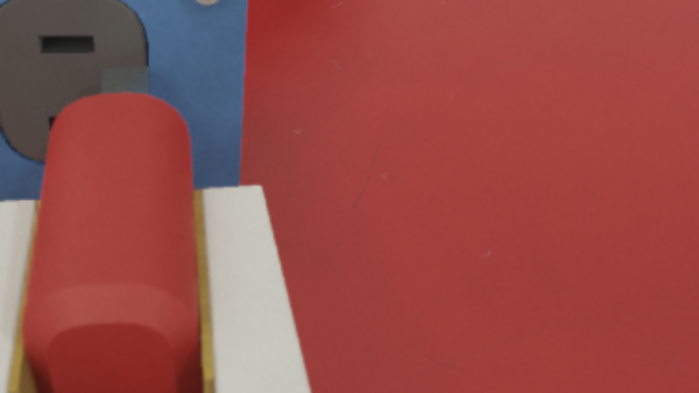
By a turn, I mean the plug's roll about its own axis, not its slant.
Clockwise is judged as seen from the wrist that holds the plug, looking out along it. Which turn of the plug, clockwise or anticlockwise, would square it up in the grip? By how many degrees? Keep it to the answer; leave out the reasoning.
0°

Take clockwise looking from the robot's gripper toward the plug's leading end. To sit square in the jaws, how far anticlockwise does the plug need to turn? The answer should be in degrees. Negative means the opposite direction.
0

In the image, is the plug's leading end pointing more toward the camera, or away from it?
away
